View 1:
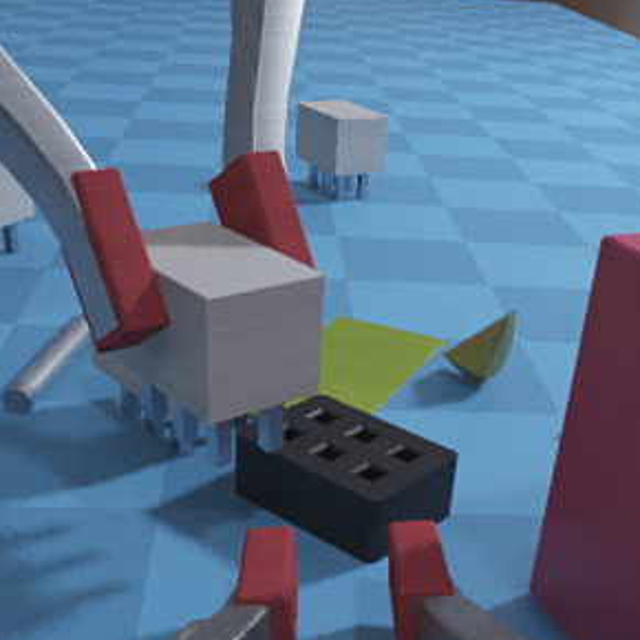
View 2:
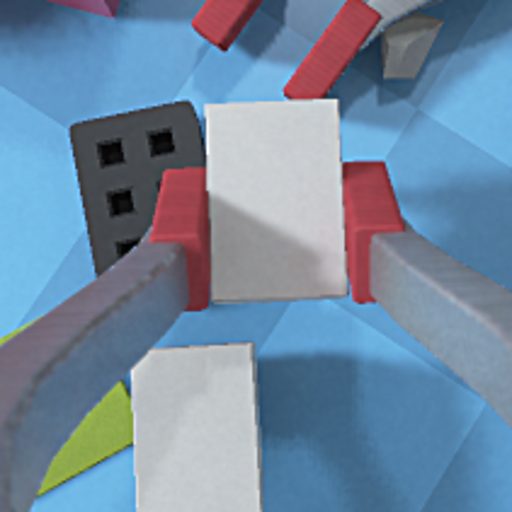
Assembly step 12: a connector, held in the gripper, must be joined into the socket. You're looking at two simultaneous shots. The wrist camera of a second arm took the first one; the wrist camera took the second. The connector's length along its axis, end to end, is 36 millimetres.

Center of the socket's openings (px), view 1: [346, 442]
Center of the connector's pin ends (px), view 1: [211, 430]
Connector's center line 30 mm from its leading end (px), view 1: [209, 287]
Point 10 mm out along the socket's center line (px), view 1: [348, 401]
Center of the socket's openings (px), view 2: [147, 197]
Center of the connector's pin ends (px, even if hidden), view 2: [277, 220]
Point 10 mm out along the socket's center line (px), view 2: [140, 190]
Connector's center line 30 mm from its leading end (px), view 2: [276, 202]
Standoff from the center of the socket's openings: 8.0 mm
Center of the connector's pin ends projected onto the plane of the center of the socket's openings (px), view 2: [277, 224]
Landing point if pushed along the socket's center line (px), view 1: [212, 465]

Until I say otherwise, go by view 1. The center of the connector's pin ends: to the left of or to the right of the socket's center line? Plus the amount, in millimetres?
Left, 28.4 mm

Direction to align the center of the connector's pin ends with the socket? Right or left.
Right

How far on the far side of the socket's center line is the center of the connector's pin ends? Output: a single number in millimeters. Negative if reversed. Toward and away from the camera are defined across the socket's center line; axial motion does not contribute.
-12.0

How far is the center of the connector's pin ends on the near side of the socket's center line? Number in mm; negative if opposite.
12.0

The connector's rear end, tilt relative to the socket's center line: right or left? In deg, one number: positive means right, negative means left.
0.0

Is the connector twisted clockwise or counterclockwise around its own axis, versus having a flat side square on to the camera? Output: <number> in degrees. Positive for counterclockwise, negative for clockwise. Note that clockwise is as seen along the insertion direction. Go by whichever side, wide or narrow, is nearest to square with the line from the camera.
32.6

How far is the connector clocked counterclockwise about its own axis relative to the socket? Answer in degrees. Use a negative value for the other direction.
-9.7
